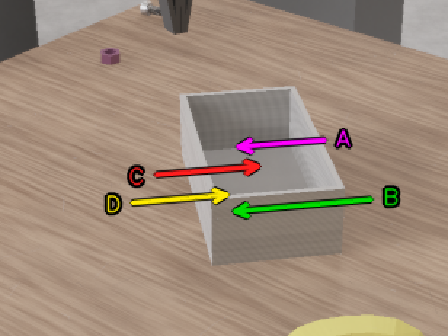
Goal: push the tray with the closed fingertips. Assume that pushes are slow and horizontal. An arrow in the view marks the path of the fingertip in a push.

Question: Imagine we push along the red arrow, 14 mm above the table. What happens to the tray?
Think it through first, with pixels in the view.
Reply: The push goes from [156, 174] to [257, 166].
In the view, it goes mostly right.
The center of mass is at [256, 177]. Projected to the push's height, it's at [256, 182].
The push's line passes above the center of mass.
Pushing right, above the center of mass, turns it clockwise.
Answer: It slides, and turns clockwise by about 30° (seen from above).
